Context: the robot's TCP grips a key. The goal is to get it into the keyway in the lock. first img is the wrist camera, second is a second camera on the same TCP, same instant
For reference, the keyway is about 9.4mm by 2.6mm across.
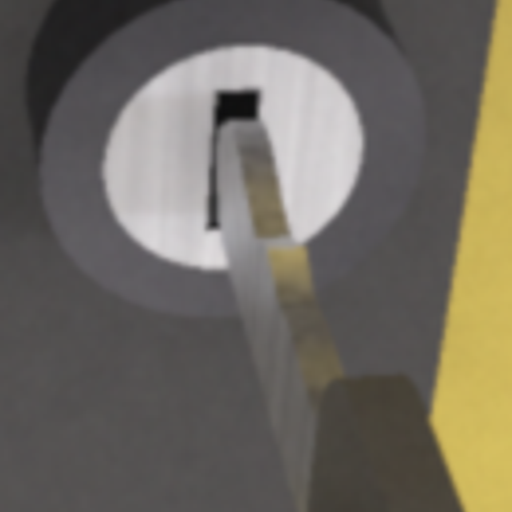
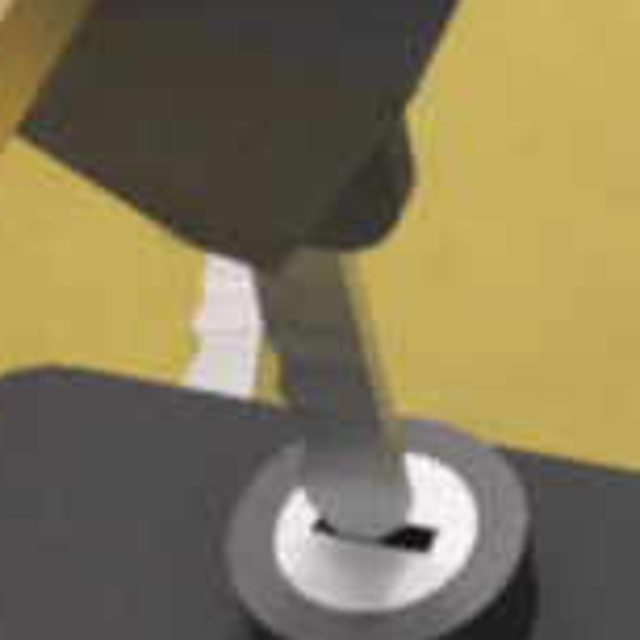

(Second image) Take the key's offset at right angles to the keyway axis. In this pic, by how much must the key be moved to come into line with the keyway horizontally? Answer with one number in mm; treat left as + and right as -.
-1 mm
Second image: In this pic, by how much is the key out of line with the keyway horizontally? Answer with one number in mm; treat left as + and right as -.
+1 mm
